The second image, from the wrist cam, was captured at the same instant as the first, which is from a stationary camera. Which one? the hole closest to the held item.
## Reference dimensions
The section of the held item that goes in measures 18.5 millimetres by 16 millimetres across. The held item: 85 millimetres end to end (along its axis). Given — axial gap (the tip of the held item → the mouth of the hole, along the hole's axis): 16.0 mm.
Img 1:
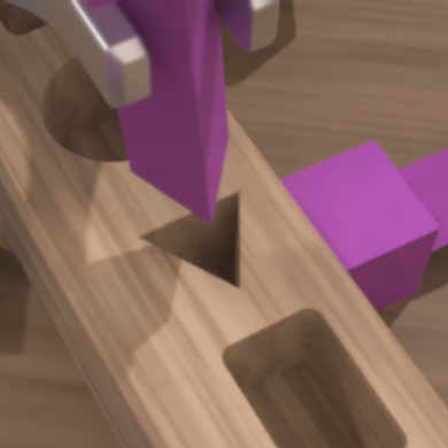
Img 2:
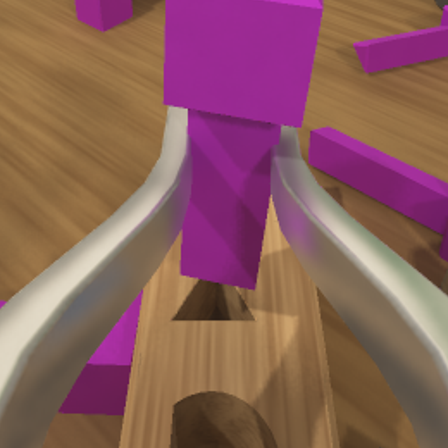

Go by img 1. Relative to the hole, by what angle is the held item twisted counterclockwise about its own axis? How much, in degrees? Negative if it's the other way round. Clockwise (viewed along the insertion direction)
-9

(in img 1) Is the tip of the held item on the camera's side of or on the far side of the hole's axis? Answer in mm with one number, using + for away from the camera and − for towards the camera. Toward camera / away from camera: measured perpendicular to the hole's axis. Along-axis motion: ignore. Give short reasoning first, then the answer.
Img 1: tip at [190, 181], hole at [205, 237]
Img 2: tip at [220, 265], hole at [214, 296]
Let g be the gap along the axis, d the offset away from img 1's camera, and s the offset to the right in img 1
s ≈ -2.7 mm
In img 1 it looks 9.7 mm out along the axis: 0.55 g + 0.84 d + 0.01 s = 9.7
In img 2 it looks 6.6 mm out along the axis: 0.54 g - 0.71 d + 0.45 s = 6.6
Solving: g = 16.0 mm, d = 1.1 mm
Answer: 1.1

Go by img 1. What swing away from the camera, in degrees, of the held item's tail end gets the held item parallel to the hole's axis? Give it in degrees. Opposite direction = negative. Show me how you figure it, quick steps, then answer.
Tip at [190, 181]
30 mm back along its center line: [175, 68]
If it were straight, that would be at [190, 65]
The difference has a component of 3.1 px towards the camera
At about 4.99 px/mm, that's 3.1 / 4.99 = 0.6 mm
Its tail end leans asin(0.6 / 30) = 1° that way, so its tip points away from the camera
Answer: 1
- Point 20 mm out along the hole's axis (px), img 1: [206, 173]
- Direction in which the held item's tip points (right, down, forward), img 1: [0.10, 0.50, 0.86]
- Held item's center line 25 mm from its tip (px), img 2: [228, 196]
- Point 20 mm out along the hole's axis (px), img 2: [213, 246]
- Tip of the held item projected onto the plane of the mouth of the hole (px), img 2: [221, 304]
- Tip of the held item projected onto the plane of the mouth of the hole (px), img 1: [191, 232]

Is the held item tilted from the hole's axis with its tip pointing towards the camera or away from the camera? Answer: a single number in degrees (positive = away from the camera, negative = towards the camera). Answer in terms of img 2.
1

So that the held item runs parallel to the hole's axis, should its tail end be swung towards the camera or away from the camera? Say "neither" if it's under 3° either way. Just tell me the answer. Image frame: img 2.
neither
